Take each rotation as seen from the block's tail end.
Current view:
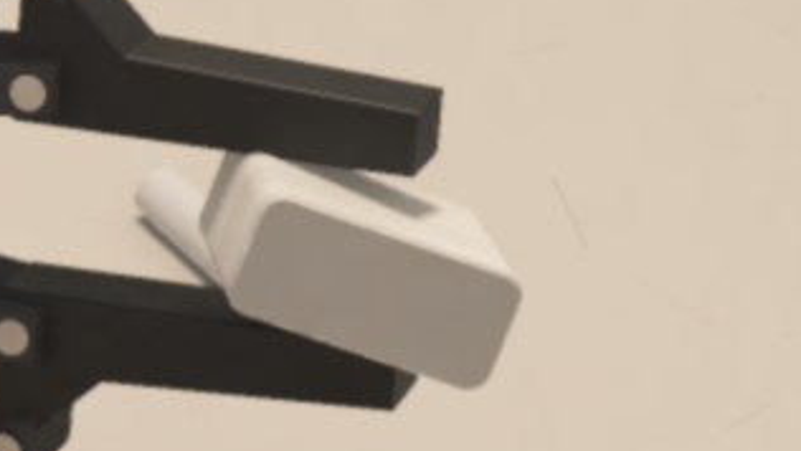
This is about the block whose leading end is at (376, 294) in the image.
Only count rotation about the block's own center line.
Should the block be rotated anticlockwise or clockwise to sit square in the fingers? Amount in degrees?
Clockwise, 18 degrees
